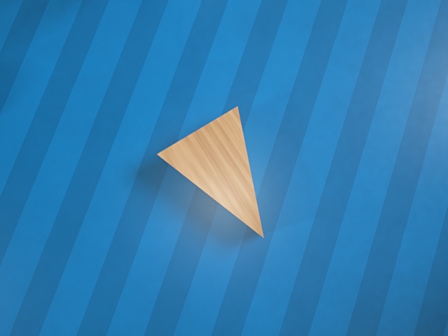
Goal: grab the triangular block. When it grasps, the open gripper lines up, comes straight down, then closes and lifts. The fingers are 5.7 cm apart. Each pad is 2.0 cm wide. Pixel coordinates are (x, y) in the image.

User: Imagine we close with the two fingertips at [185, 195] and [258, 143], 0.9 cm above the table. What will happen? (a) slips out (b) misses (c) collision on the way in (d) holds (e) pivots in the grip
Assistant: d
